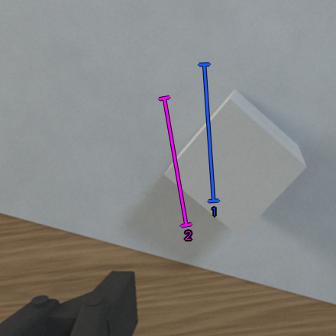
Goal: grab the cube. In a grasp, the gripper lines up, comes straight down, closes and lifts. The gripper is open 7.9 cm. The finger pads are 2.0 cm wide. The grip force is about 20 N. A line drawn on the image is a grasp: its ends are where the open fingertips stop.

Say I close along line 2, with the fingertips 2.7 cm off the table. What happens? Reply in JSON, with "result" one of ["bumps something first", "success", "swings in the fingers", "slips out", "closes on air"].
{"result": "slips out"}
